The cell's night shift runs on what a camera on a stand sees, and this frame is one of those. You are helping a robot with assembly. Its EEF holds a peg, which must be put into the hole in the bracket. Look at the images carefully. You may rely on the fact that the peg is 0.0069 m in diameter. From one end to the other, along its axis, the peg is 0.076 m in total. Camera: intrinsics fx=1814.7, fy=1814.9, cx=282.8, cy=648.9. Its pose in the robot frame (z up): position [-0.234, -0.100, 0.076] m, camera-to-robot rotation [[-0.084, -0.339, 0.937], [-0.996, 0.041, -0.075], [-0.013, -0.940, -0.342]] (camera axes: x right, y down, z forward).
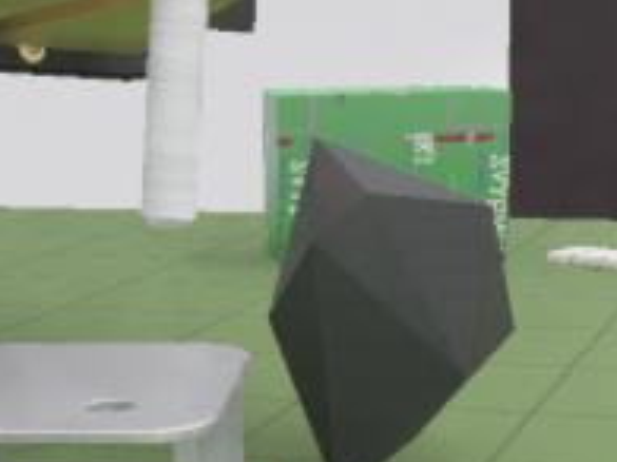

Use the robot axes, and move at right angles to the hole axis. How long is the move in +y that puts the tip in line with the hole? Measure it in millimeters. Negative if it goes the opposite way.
8.3
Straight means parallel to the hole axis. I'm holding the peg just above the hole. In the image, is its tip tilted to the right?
No
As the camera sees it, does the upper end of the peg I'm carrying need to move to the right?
No
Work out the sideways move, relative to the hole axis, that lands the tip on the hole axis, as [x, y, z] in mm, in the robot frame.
[4.4, 8.3, 0.0]
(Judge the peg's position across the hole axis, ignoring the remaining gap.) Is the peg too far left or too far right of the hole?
right
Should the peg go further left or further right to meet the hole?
left
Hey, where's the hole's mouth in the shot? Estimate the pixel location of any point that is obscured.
[110, 405]
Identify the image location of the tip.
[167, 225]
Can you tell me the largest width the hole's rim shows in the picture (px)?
54 px
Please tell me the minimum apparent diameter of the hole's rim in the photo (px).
11 px
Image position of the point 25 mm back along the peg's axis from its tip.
[178, 15]
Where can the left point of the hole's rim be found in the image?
[83, 406]
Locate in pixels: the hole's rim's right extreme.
[137, 404]
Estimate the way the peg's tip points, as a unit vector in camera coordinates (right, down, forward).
[-0.07, 0.95, 0.30]
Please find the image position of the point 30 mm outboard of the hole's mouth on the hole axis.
[99, 171]
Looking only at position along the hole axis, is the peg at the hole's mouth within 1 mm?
no
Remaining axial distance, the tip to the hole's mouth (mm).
23.6 mm
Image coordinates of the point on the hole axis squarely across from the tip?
[101, 223]
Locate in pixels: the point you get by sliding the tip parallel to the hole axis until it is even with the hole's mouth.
[174, 410]
